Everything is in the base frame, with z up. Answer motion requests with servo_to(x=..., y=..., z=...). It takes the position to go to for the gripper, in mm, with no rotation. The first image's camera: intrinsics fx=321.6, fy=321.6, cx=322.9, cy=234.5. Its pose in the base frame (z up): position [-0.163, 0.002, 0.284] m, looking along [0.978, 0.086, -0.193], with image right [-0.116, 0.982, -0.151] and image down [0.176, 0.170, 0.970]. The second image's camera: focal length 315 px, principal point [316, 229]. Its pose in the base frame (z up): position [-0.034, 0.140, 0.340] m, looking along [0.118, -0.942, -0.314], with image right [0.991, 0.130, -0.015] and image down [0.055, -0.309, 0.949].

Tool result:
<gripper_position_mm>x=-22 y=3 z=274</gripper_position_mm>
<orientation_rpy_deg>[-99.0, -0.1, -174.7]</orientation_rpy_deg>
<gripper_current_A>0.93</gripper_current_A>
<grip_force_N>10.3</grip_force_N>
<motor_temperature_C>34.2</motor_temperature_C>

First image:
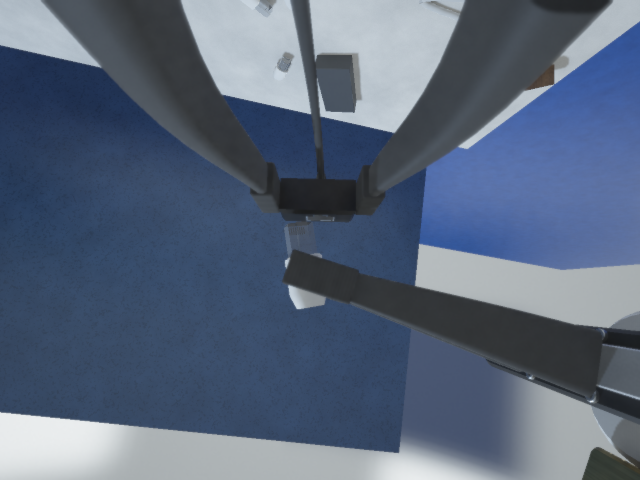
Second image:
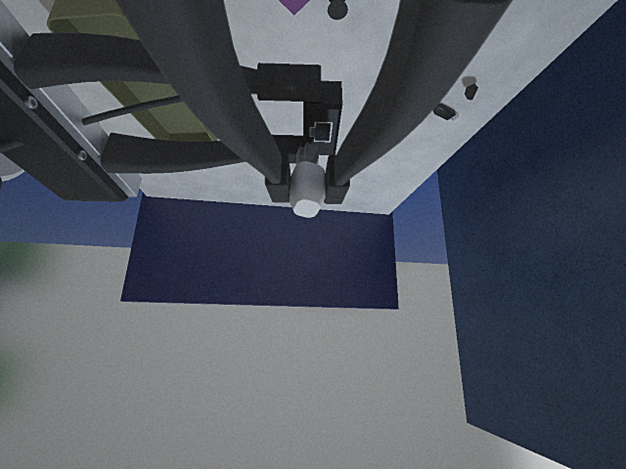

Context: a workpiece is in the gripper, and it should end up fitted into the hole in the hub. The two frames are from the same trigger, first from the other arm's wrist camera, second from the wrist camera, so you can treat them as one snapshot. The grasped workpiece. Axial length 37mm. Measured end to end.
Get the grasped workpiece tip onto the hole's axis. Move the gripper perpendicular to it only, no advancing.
servo_to(x=-16, y=13, z=273)
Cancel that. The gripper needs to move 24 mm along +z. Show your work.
Now at x=-22 y=3 z=274
Move by x=0 y=0 z=24
x: -22 + 0 = -22
y: 3 + 0 = 3
z: 274 + 24 = 298
Answer: servo_to(x=-22, y=3, z=298)
